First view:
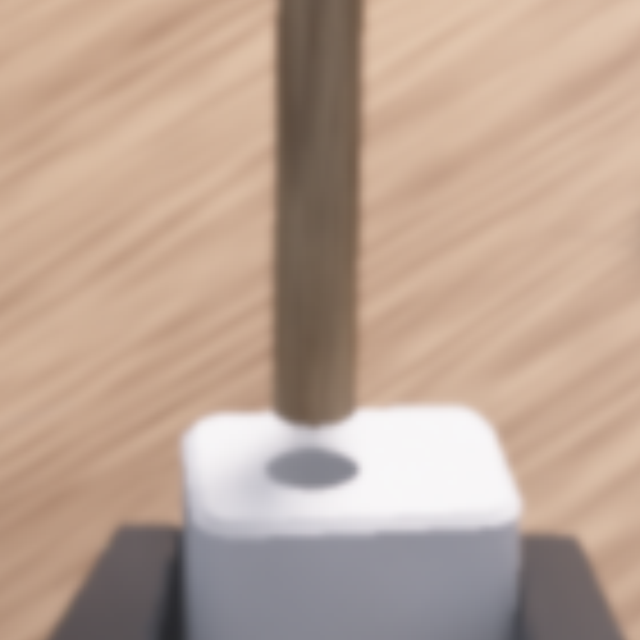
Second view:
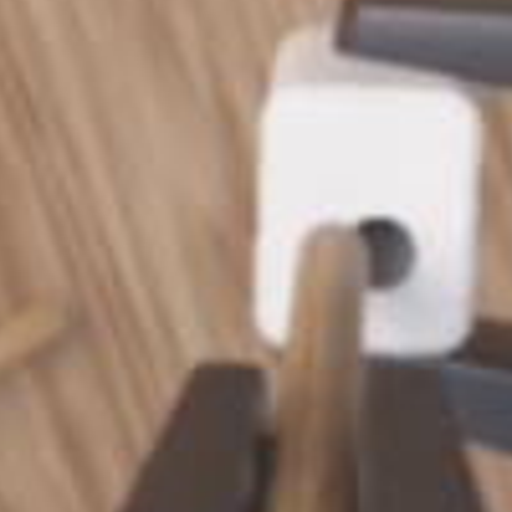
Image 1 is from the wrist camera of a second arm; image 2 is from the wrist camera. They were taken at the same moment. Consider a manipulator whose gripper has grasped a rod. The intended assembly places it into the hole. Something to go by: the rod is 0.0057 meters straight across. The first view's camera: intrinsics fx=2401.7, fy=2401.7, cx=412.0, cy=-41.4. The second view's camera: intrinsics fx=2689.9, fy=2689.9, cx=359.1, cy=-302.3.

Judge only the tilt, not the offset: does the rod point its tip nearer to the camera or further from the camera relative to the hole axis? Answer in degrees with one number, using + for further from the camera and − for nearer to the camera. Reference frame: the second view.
0
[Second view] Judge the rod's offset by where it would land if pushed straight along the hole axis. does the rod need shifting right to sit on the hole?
yes
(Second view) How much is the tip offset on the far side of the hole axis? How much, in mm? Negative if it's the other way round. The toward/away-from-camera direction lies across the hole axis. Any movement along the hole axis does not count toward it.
-0.3
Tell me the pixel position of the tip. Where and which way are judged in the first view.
(313, 410)
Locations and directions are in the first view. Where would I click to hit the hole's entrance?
(313, 469)
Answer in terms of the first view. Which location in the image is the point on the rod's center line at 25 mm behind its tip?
(319, 44)
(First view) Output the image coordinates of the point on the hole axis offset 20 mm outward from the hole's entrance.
(318, 174)
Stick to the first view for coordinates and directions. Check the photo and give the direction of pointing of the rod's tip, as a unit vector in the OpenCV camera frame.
[-0.02, 0.97, 0.24]
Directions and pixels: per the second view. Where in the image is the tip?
(331, 255)
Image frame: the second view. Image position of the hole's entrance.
(379, 253)
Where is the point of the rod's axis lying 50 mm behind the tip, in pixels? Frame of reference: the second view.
(310, 492)
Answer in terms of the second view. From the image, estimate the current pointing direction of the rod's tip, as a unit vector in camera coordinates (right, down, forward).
[0.01, -0.07, 1.00]
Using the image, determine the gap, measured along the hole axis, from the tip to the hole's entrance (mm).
2.5 mm
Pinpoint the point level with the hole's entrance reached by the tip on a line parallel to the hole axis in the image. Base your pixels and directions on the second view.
(332, 246)
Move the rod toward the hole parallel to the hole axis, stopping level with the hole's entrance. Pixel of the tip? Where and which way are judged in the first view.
(313, 444)
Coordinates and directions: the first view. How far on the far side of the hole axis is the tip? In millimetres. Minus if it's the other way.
3.6
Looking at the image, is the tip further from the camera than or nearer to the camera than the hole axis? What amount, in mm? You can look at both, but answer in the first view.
Further, 3.6 mm
